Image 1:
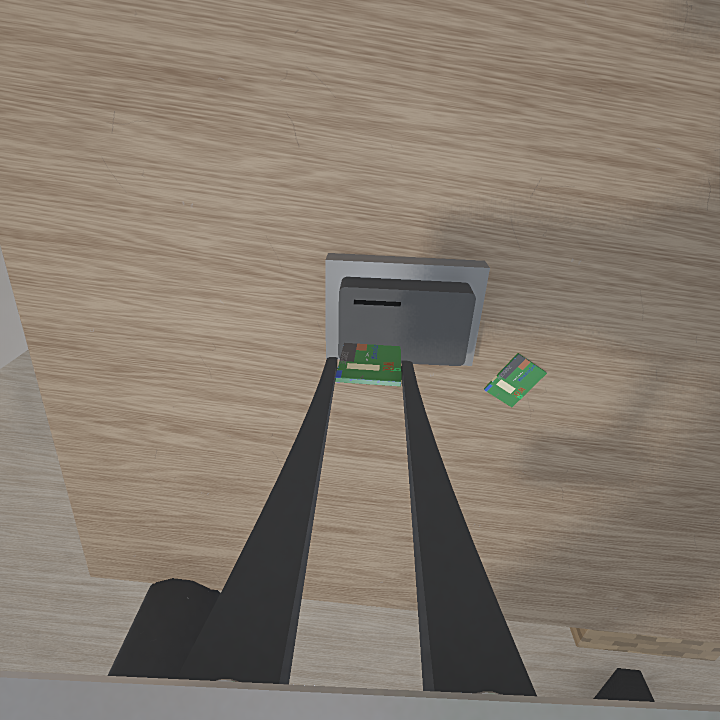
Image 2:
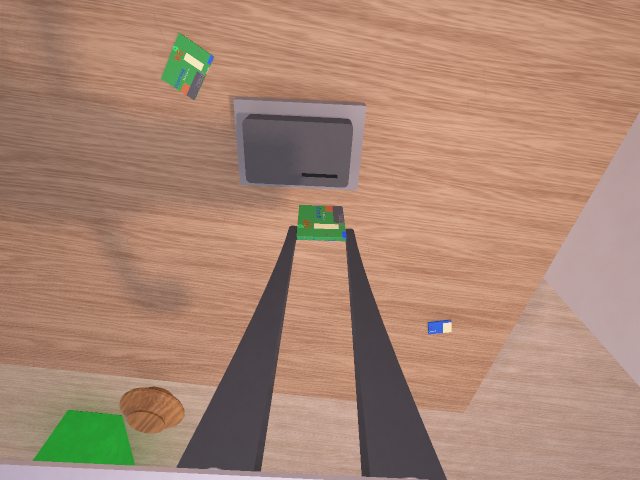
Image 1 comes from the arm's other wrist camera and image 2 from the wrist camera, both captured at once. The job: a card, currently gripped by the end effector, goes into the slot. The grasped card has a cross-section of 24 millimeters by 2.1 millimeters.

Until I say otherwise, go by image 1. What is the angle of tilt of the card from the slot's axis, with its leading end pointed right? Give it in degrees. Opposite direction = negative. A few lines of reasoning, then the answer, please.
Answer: Leading end at [372, 346]
30 mm back along its center line: [368, 379]
If it were straight, that would be at [371, 383]
The difference has a component of 2.7 px left
At about 2.72 px/mm, that's 2.7 / 2.72 = 1.0 mm
Its tail end leans asin(1.0 / 30) = 2° that way, so its leading end points right
=> 2

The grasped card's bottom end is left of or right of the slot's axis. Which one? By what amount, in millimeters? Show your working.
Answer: Leading end at [372, 346], slot at [377, 303]
Gap along the axis ≈ 49.7 mm
Pushed straight in, it lands at [373, 302]
Its miss has a component of 3.6 px left
Scale that way ≈ 1.93 px/mm
Offset = 3.6 / 1.93 = 1.9 mm
=> 1.9 mm left

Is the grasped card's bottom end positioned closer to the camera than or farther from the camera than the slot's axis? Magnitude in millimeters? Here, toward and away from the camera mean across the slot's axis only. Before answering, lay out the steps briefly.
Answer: Image 1: leading end at [372, 346], slot at [377, 303]
Image 2: leading end at [320, 207], slot at [319, 175]
Let g be the gap along the axis, d the offset away from image 1's camera, and s the offset to the right in image 1
s ≈ -1.9 mm
In image 1 it looks 18.2 mm out along the axis: 0.37 g + 0.93 d + 0.01 s = 18.2
In image 2 it looks 17.0 mm out along the axis: 0.34 g - 0.94 d + 0.05 s = 17.0
Solving: g = 49.7 mm, d = -0.2 mm
=> 0.2 mm closer

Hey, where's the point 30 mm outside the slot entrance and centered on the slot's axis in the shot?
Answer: [376, 327]

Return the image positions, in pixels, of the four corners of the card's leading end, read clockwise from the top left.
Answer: [344, 342], [400, 346], [400, 350], [344, 347]

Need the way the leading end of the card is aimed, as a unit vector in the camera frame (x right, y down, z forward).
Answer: [0.05, -0.46, 0.89]

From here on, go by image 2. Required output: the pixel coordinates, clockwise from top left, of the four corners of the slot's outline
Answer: [301, 173], [337, 174], [337, 178], [301, 176]

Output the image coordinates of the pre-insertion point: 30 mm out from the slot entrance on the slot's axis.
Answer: [318, 192]

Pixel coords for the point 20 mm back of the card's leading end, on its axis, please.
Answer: [321, 225]

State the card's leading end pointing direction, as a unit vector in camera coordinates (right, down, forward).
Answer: [-0.01, -0.56, 0.83]

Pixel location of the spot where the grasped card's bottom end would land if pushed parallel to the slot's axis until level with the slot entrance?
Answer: [322, 175]

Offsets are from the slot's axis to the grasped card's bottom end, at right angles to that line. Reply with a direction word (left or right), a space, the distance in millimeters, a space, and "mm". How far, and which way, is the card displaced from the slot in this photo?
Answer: right 1.9 mm

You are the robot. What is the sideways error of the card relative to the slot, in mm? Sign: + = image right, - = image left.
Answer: +1.9 mm
